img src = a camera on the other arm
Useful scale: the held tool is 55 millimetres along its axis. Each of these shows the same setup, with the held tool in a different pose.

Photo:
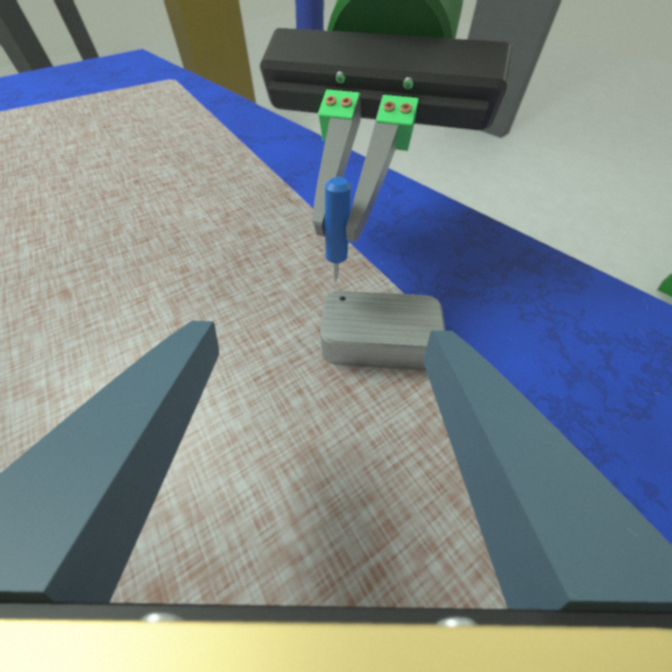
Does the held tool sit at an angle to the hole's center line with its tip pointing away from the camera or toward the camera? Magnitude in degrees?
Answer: toward, 4 degrees
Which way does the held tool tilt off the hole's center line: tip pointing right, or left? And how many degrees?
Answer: left, 1 degree
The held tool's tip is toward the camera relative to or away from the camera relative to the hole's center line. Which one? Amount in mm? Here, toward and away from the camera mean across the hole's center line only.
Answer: away, 1 mm
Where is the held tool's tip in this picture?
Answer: [335, 282]
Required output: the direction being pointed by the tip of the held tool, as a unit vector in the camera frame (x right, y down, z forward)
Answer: [-0.01, 0.65, 0.76]

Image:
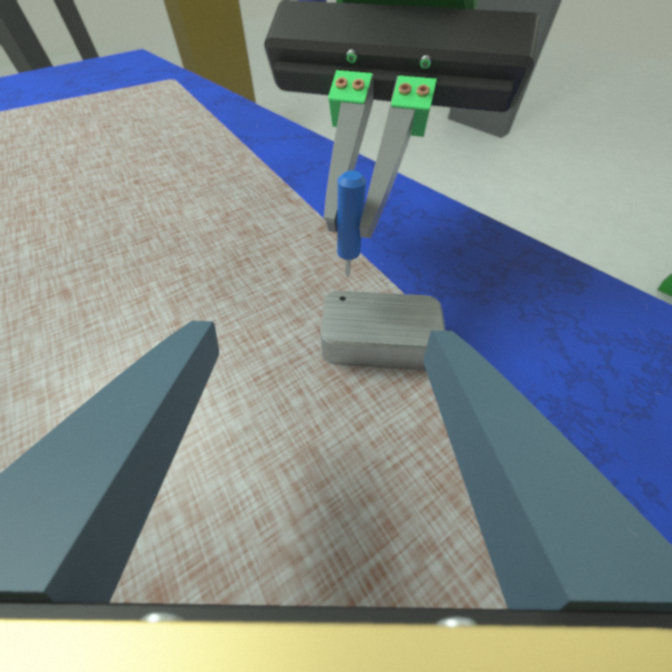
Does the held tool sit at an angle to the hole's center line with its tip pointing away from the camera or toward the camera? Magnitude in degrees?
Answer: 0 degrees
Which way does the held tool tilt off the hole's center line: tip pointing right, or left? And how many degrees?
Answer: 0 degrees
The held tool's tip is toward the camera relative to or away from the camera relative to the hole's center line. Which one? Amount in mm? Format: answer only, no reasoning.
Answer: toward, 2 mm
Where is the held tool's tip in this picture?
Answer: [347, 277]
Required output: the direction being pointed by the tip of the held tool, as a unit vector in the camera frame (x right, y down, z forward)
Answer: [0.00, 0.60, 0.80]

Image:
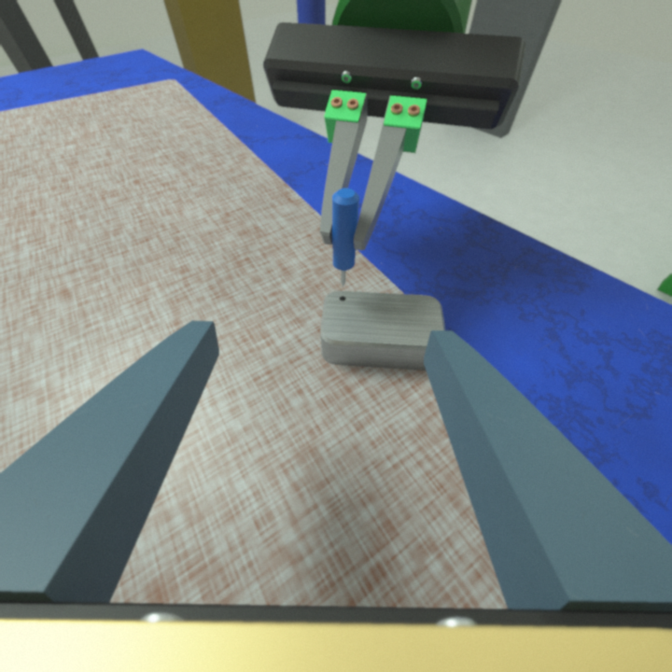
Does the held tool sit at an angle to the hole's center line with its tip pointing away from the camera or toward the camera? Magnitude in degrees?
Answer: 0 degrees
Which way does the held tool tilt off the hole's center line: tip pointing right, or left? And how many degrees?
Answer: 0 degrees
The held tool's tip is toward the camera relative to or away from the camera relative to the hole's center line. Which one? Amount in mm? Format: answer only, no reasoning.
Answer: 0 mm
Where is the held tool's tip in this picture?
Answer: [343, 286]
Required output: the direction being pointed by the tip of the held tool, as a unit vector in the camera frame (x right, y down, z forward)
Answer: [0.00, 0.60, 0.80]

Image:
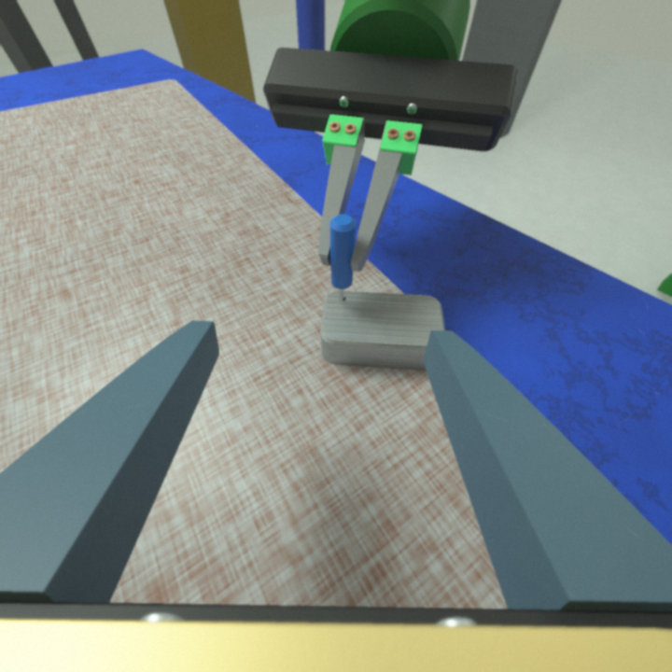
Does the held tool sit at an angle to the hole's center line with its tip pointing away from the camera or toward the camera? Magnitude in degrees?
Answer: away, 2 degrees
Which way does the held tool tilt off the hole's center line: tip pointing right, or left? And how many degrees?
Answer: 0 degrees
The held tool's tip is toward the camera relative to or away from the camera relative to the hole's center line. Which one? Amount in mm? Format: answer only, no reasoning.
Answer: toward, 3 mm
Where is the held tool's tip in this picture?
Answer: [341, 302]
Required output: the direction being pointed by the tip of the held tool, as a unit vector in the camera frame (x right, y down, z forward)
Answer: [0.01, 0.57, 0.82]

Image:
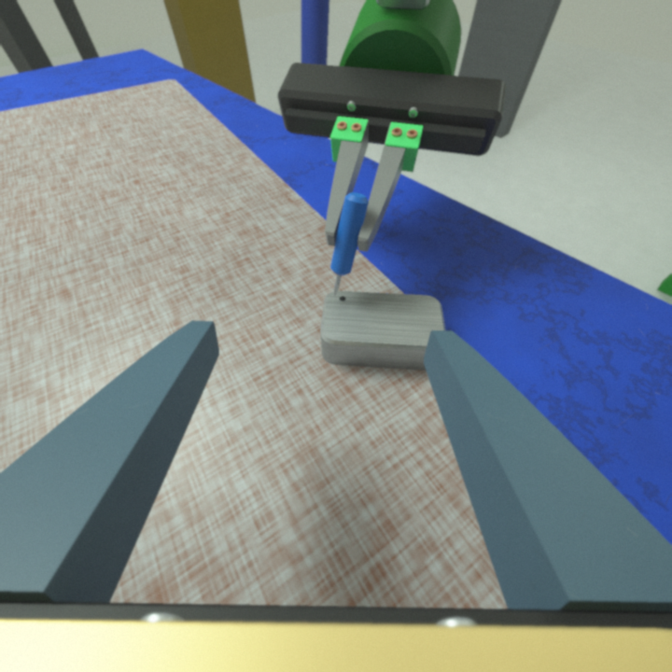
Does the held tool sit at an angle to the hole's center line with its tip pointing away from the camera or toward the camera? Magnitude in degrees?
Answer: toward, 18 degrees
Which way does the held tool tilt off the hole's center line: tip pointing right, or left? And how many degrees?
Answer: left, 11 degrees
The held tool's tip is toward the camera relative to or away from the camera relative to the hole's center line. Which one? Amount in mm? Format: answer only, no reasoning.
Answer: toward, 2 mm
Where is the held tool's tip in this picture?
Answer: [334, 296]
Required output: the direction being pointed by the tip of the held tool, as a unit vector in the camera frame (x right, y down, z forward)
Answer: [-0.20, 0.80, 0.57]

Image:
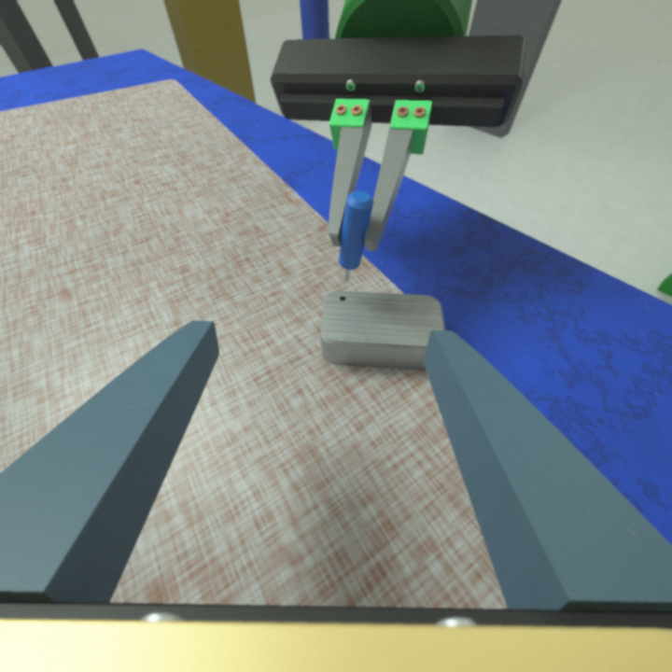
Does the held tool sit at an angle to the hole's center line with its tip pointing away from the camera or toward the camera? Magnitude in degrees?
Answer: away, 4 degrees
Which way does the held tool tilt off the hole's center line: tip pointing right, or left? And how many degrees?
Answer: left, 5 degrees
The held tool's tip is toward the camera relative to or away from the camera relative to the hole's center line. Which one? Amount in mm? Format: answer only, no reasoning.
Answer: away, 3 mm
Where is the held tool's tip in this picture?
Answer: [345, 283]
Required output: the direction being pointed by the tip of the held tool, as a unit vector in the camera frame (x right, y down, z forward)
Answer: [-0.08, 0.54, 0.84]

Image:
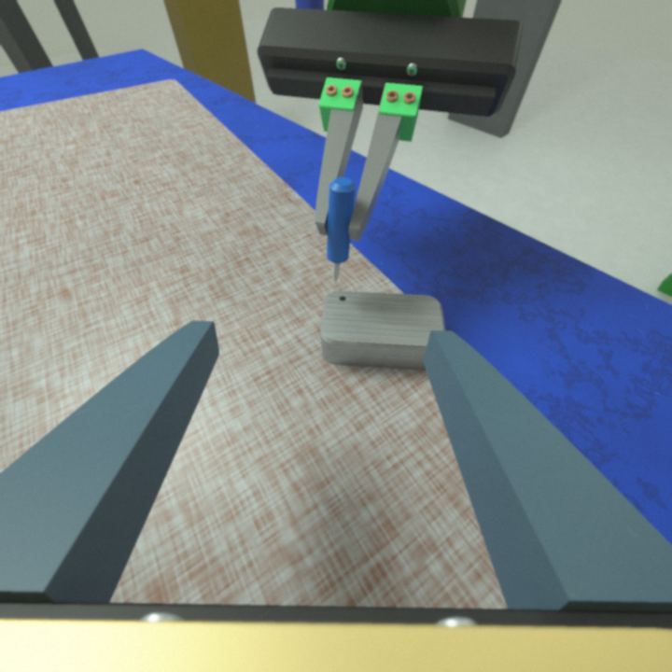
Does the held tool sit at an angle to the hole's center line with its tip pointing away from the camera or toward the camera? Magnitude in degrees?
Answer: toward, 4 degrees
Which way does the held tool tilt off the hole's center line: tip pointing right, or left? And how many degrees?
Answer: left, 3 degrees
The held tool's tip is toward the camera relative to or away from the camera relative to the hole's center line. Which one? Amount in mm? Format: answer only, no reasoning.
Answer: away, 1 mm
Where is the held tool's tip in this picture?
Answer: [335, 282]
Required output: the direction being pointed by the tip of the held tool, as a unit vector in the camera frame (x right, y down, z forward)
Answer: [-0.05, 0.66, 0.75]
